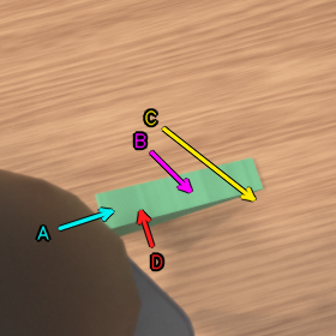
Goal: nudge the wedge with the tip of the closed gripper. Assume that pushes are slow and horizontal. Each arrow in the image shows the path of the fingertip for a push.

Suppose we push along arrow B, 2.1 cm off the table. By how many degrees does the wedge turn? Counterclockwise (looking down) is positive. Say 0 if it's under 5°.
-26
